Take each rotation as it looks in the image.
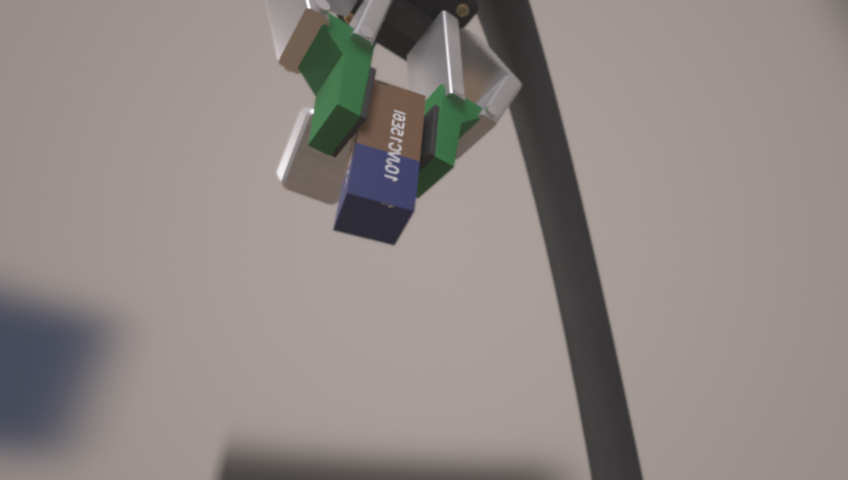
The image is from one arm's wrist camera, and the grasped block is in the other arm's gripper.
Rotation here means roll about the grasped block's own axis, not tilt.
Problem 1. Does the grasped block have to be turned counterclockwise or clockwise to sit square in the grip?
Clockwise
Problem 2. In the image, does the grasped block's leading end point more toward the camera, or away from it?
Toward
